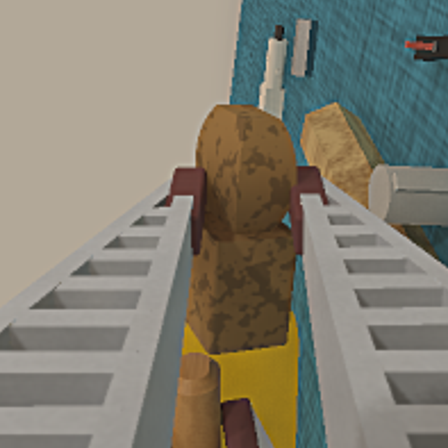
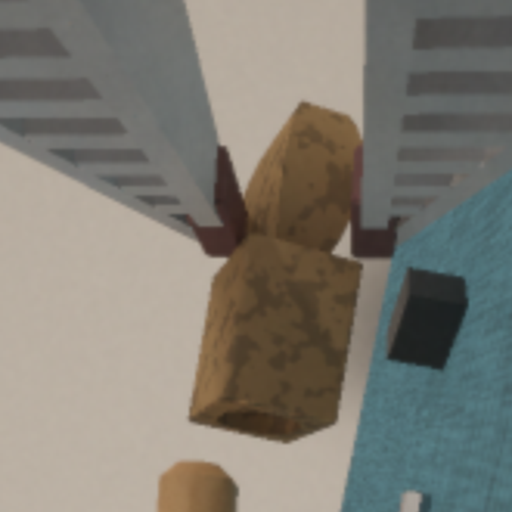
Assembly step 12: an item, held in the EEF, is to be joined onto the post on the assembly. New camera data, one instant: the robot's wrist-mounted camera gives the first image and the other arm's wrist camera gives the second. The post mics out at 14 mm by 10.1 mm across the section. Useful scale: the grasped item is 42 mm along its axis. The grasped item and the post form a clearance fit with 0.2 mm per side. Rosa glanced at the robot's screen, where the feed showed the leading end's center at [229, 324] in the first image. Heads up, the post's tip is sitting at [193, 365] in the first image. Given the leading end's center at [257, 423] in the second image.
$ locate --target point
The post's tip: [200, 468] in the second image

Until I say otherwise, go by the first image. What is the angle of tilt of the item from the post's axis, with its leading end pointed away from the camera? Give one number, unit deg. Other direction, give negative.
+1
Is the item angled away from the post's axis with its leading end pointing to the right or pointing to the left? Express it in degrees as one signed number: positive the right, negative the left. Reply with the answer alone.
-5
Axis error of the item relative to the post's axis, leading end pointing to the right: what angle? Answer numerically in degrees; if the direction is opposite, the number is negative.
-5
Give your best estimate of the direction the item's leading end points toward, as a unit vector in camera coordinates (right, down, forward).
[-0.08, 0.96, 0.26]
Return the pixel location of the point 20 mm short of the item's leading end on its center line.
[238, 226]
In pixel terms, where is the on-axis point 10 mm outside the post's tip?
[192, 317]
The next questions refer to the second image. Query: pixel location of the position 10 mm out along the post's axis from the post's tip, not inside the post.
[206, 395]
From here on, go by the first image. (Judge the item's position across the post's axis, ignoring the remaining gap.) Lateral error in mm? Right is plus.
7 mm
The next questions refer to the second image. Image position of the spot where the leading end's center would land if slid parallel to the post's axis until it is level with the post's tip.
[254, 474]
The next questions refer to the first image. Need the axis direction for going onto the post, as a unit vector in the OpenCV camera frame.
[0.01, 0.97, 0.24]
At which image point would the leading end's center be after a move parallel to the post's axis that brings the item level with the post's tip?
[229, 358]
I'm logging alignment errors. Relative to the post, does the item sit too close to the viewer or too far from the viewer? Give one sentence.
It sits too far from the viewer.
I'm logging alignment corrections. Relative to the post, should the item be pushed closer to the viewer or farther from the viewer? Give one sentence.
It should be pushed closer to the viewer.
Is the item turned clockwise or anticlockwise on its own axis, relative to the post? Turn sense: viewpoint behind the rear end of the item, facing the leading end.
Anticlockwise
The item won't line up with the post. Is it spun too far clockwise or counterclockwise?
It's spun 23° too far counterclockwise.
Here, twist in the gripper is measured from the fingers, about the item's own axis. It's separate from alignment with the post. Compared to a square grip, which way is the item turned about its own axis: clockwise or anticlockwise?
Anticlockwise
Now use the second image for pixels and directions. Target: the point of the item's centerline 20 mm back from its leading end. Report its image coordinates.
[282, 281]
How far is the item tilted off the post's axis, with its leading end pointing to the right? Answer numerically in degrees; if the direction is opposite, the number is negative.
-5
